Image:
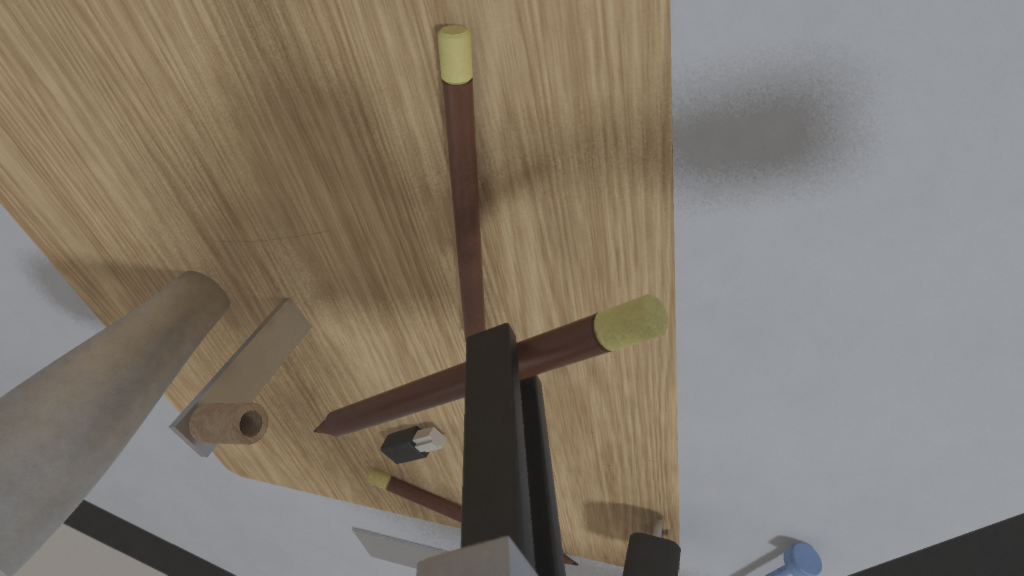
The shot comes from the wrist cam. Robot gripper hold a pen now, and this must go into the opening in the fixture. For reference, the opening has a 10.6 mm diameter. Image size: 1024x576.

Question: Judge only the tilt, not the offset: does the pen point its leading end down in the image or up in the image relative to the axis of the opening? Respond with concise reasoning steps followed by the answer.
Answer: Leading end at [314, 431]
50 mm back along its center line: [392, 404]
If it were straight, that would be at [419, 433]
The difference has a component of 27.9 px up in the image
At about 3.11 px/mm, that's 27.9 / 3.11 = 9.0 mm
Its tail end leans asin(9.0 / 50) = 10° that way, so its leading end points down in the image
So: down

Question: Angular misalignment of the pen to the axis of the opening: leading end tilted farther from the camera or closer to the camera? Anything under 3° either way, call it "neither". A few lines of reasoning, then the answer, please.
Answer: Leading end at [314, 431]
50 mm back along its center line: [392, 404]
If it were straight, that would be at [419, 433]
The difference has a component of 23.0 px closer to the camera
At about 1.97 px/mm, that's 23.0 / 1.97 = 11.7 mm
Its tail end leans asin(11.7 / 50) = 14° that way, so its leading end points farther from the camera
So: farther

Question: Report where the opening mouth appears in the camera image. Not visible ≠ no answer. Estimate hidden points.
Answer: [251, 423]

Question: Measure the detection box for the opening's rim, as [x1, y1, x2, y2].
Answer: [240, 410, 262, 437]

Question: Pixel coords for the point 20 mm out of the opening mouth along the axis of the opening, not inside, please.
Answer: [285, 423]

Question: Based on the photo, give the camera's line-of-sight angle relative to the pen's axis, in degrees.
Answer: 30°

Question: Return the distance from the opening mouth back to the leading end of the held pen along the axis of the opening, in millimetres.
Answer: 35.1 mm

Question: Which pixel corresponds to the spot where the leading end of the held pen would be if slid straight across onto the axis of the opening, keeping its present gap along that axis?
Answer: [312, 424]

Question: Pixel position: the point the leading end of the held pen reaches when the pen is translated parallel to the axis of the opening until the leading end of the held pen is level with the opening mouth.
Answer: [254, 429]

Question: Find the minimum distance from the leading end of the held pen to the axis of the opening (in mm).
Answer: 3.0 mm
